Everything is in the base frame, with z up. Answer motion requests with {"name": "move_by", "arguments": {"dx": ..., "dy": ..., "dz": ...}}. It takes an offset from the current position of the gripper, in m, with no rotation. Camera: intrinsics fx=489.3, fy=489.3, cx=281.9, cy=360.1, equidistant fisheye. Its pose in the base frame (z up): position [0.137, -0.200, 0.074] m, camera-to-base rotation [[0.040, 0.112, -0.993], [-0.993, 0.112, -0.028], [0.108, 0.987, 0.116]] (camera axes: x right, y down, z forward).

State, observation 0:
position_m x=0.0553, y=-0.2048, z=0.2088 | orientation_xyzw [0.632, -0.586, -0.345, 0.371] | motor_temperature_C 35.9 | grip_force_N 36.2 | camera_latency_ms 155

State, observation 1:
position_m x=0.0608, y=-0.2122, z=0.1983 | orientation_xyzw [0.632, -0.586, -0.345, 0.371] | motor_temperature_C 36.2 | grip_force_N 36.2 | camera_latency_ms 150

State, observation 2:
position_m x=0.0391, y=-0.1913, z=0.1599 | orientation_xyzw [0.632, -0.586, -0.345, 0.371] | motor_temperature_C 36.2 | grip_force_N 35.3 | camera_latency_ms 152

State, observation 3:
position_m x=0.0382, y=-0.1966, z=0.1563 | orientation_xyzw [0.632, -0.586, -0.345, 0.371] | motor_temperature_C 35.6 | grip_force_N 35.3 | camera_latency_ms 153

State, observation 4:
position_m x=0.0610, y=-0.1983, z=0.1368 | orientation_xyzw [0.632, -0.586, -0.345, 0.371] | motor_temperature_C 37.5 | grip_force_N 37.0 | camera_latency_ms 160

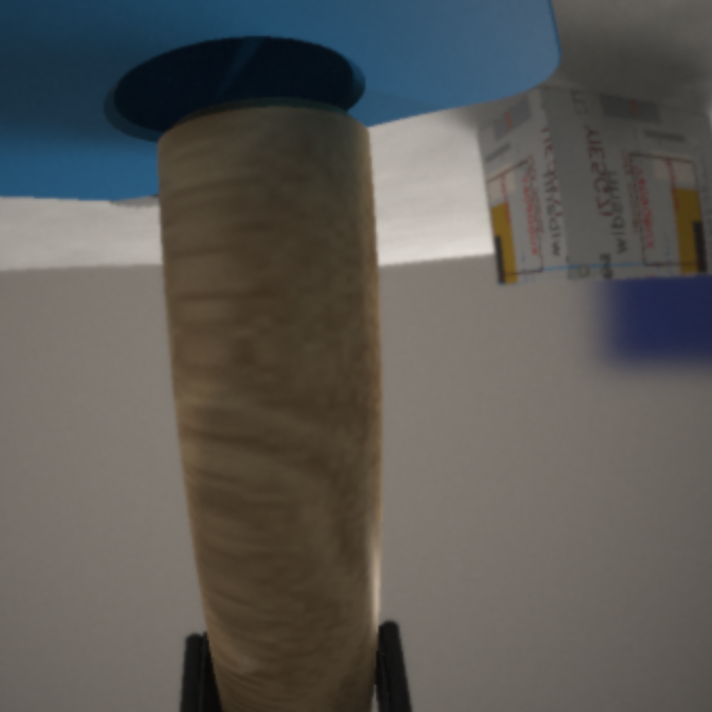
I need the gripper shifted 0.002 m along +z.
{"name": "move_by", "arguments": {"dx": 0.0000, "dy": 0.0000, "dz": 0.0020}}
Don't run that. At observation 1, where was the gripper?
x=0.0608, y=-0.2122, z=0.1983
